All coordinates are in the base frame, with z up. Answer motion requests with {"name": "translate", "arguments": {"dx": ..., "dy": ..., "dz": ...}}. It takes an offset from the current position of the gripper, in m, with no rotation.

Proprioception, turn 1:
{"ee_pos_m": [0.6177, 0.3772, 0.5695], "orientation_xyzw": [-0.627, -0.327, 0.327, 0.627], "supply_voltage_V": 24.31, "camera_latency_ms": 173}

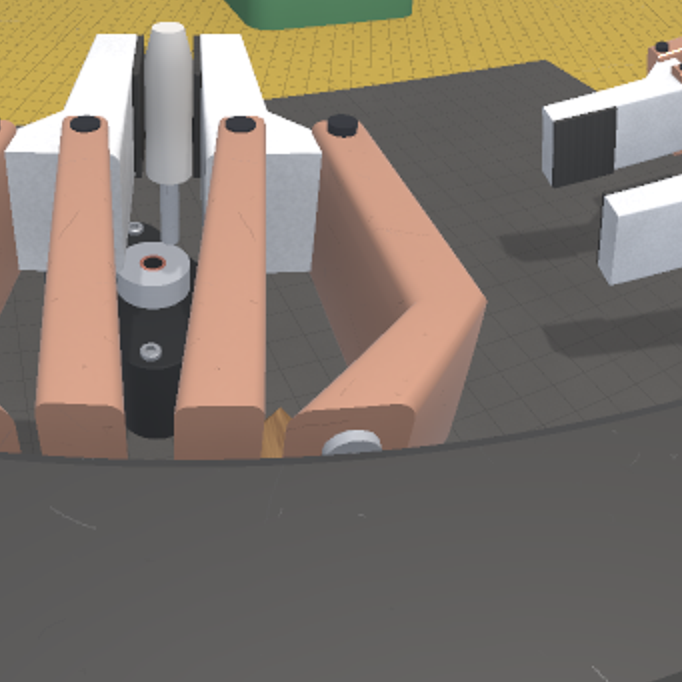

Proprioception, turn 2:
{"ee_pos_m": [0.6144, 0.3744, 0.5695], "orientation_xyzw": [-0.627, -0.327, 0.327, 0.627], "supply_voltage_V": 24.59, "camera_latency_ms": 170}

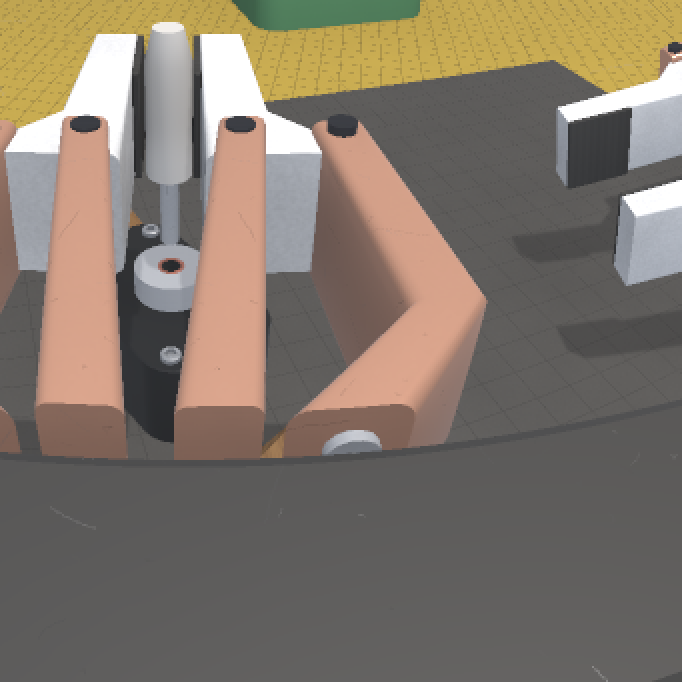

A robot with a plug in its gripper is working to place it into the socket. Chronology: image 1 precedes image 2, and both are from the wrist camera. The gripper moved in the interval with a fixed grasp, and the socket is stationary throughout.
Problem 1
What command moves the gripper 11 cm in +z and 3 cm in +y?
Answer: {"name": "translate", "arguments": {"dx": 0.0000, "dy": 0.0300, "dz": 0.1100}}

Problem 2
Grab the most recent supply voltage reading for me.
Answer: 24.59 V
